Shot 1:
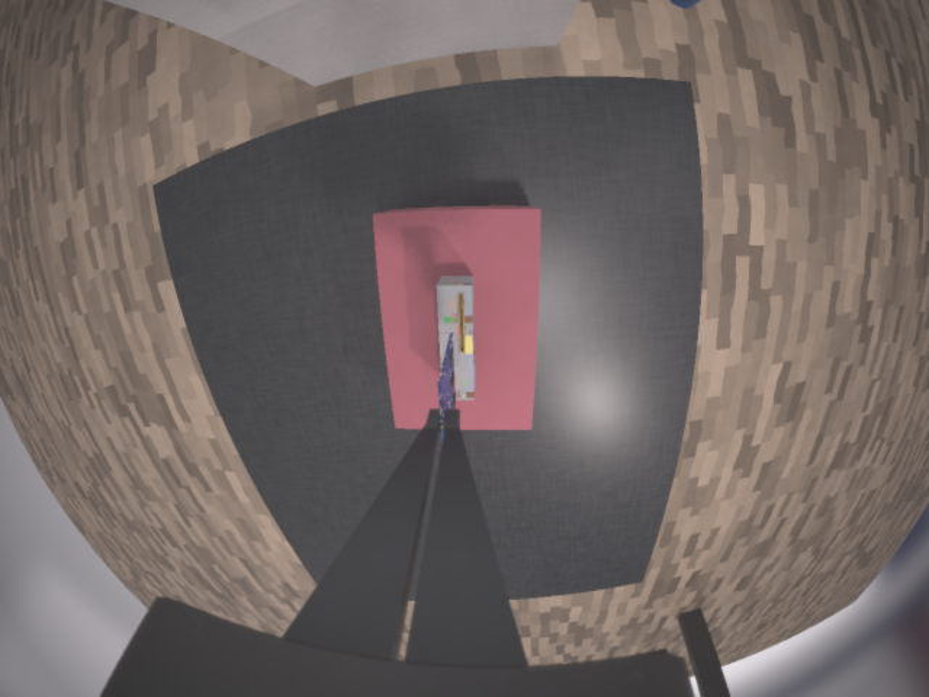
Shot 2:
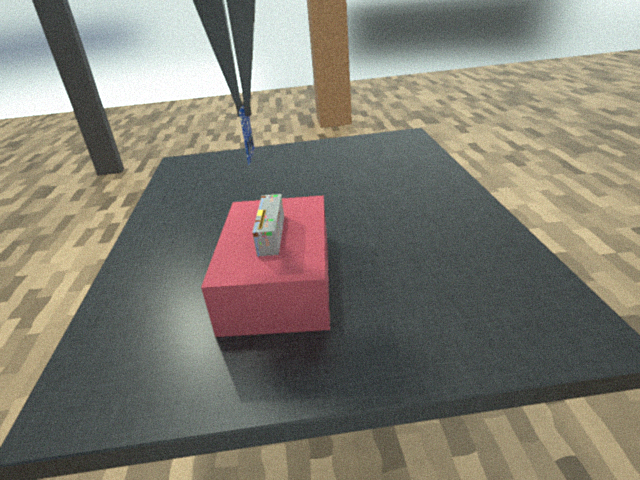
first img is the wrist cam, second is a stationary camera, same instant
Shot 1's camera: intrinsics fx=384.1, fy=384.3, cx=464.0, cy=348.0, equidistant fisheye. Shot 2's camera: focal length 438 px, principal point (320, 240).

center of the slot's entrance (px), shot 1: (461, 324)
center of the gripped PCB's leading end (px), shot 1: (453, 369)
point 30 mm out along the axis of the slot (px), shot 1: (458, 338)
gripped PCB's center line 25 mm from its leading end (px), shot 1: (449, 390)
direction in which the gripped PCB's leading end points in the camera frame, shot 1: [0.06, -0.40, 0.92]
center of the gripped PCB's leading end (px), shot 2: (251, 157)
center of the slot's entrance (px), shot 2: (262, 218)
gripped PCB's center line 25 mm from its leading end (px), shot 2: (248, 136)
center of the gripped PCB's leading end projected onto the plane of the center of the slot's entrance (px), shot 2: (262, 218)
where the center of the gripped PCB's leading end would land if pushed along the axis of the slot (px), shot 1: (461, 323)
